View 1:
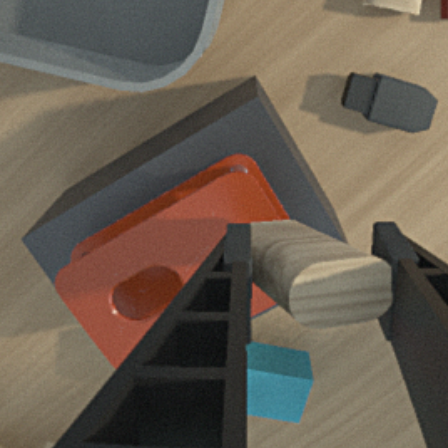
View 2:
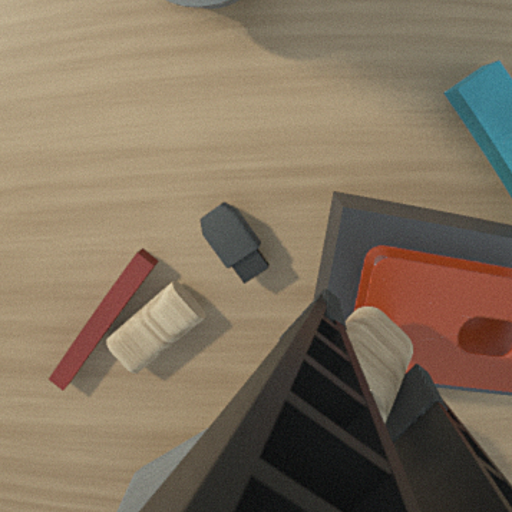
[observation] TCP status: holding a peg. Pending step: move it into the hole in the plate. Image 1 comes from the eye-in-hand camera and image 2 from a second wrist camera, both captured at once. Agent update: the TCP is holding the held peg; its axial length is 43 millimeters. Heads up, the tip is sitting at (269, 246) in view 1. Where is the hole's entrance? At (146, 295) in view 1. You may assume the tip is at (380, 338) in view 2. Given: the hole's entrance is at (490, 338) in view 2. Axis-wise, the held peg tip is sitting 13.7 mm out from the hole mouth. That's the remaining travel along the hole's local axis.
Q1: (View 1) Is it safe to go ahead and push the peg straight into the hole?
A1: Not yet. Swing the peg's tail end 14 degrees left and 13 degrees farther from the camera, pivoting on its tip. Turn it 31 degrees counterclockwise, as seen from its tail end. Move the peg 29.9 mm left and 25.4 mm farther from the camera. Then push it straight in.
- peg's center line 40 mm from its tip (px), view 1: (336, 288)
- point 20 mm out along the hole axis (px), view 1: (135, 330)
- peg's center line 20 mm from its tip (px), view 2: (365, 362)
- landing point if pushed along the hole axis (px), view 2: (374, 322)
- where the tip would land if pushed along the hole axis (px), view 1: (268, 227)

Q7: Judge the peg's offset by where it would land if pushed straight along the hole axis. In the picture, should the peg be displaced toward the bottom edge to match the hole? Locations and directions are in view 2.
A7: Yes
